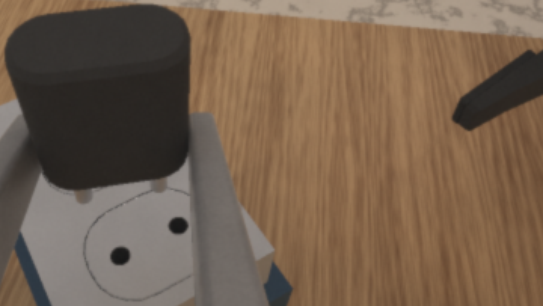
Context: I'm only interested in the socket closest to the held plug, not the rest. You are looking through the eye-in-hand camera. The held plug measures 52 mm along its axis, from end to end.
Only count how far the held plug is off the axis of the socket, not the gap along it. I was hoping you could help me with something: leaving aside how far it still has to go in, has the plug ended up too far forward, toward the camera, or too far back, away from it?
back
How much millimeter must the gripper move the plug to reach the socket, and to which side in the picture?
4.8 mm to the right
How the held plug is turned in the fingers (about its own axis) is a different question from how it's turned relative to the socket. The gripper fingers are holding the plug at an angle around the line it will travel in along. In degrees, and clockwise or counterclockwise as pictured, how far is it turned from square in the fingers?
9 degrees, counterclockwise
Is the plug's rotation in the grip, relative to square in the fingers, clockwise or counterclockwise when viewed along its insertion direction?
Counterclockwise
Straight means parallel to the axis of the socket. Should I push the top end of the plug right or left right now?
Left
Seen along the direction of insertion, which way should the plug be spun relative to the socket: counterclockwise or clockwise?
It should be spun counterclockwise.
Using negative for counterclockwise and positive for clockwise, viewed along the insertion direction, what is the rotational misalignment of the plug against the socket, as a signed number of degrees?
+20°
